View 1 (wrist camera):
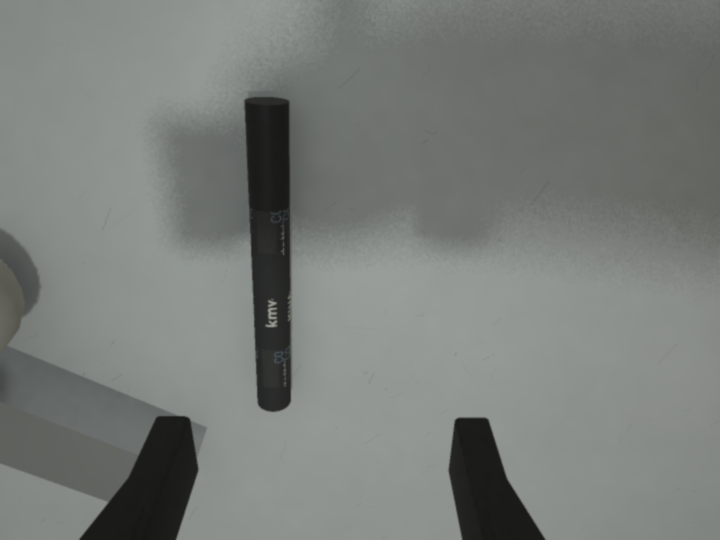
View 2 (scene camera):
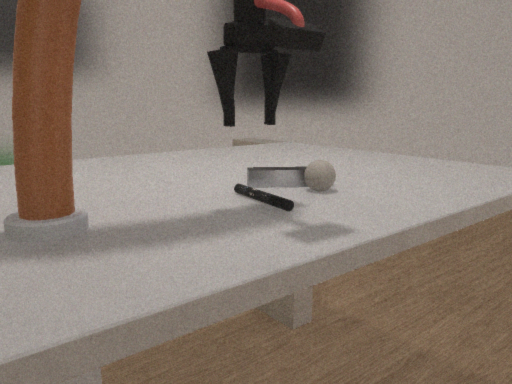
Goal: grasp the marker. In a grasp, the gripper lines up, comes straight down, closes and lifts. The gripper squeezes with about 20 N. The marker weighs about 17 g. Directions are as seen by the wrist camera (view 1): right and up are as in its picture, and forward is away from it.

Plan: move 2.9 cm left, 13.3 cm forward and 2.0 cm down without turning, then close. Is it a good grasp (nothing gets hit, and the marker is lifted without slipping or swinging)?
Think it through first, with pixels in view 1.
Open fingertips: (217, 398) and (344, 398)
Their height above the table: 0.7 cm
Way in: clear.
The fingers overlap it by 0.9 cm from their tips.
Width at the pads: 1.5 cm
Once gripped, the pads press on it head-on.
Weight: about 17 g
Center of mass: (271, 270), 6.8 cm horizontally from the middle of where it's gripped
The pads can hold that.
Answer: Yes.
